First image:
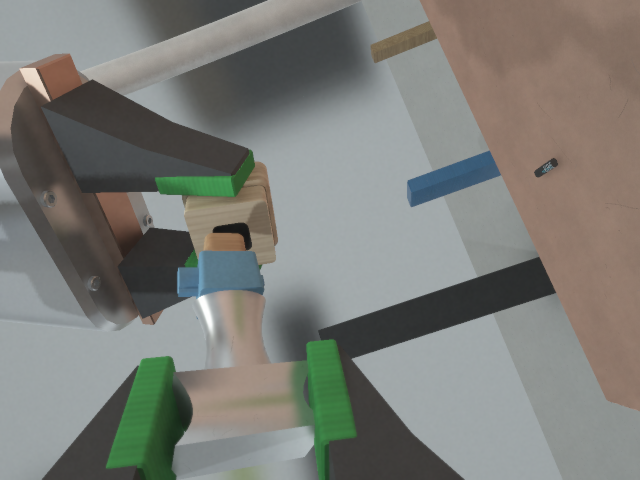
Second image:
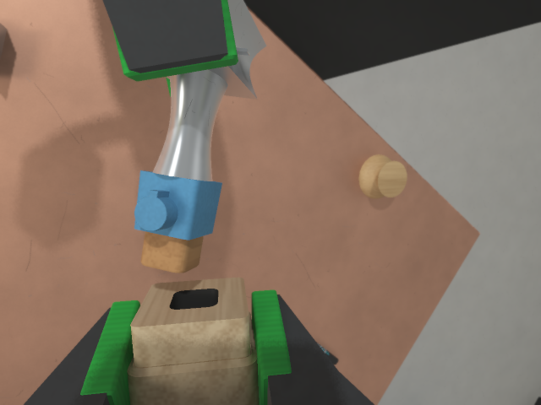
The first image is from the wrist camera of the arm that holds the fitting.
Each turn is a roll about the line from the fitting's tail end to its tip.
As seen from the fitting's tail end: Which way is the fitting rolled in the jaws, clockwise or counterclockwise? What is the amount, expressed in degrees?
Clockwise, 15.4 degrees
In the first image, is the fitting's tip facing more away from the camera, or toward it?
Away
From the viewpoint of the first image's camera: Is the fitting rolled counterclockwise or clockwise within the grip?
Clockwise
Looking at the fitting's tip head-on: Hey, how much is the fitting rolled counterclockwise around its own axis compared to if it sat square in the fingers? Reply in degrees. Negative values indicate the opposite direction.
15.4
